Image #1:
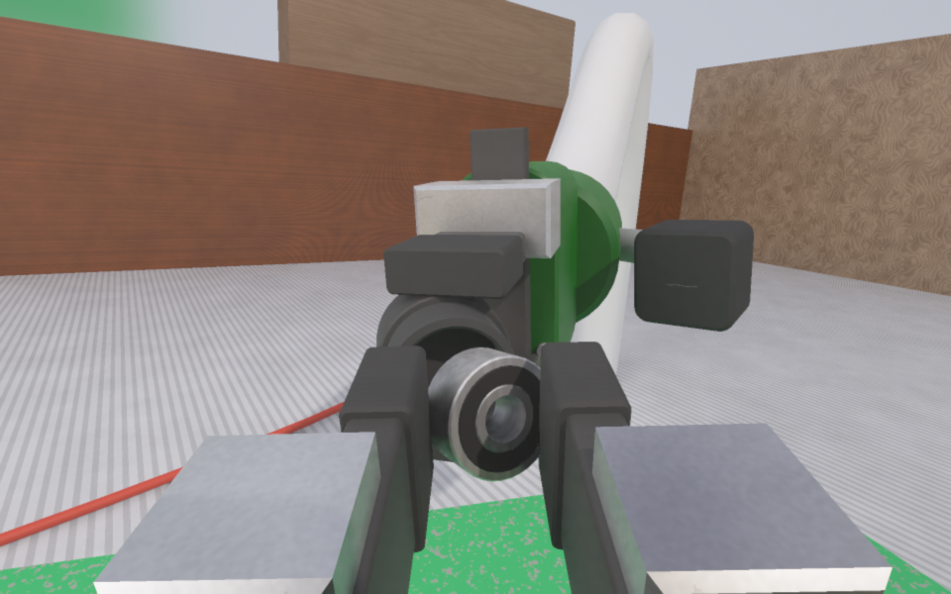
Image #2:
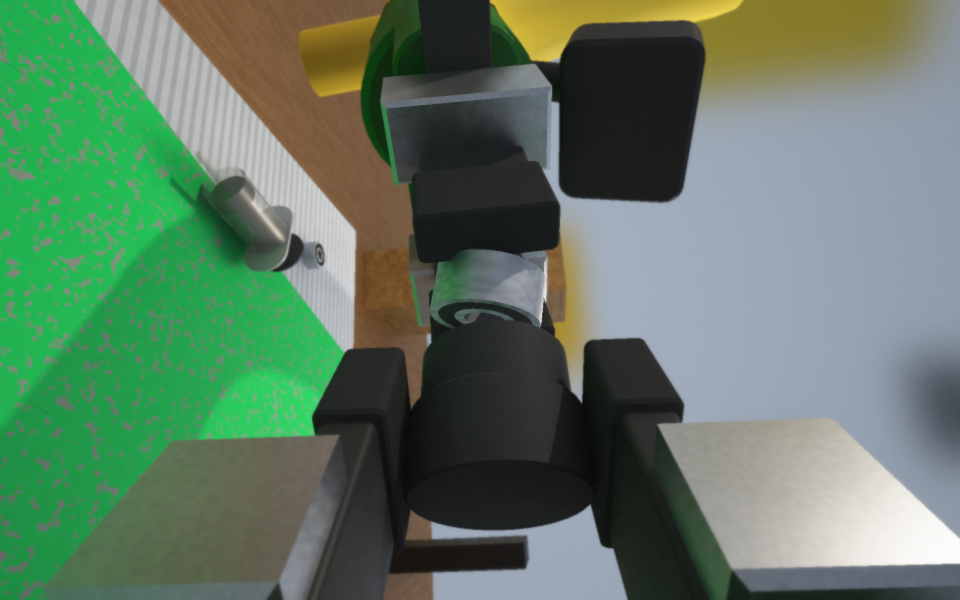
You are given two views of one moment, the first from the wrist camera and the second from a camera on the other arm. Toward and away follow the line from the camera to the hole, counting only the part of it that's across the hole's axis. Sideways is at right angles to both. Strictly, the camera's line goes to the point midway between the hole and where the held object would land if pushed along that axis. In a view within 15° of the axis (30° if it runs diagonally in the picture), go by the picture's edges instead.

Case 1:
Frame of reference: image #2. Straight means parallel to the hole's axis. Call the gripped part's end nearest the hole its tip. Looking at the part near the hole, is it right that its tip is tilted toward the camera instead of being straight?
No
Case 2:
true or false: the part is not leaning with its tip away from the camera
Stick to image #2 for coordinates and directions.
false
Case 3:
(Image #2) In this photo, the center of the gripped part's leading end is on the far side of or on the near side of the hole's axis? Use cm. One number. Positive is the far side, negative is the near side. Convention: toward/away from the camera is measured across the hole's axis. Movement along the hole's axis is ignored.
-0.26
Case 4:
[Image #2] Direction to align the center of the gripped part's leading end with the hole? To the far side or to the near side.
far side
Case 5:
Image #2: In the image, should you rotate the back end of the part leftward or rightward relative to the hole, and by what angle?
Leftward, 9.2°
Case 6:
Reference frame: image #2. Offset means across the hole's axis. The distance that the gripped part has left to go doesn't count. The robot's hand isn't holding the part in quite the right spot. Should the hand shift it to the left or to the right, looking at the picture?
It should shift it to the right.
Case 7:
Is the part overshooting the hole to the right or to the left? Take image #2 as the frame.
left
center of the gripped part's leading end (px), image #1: (477, 405)
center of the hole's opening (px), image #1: (454, 381)
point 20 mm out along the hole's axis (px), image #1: (475, 436)
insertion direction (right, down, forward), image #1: [-0.20, -0.26, 0.95]
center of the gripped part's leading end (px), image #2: (484, 319)
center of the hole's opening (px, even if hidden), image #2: (494, 363)
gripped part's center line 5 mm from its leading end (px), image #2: (488, 294)
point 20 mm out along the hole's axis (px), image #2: (491, 279)
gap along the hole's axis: 0.77 cm
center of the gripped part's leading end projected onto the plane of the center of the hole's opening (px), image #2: (485, 355)
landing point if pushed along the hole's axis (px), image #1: (468, 386)
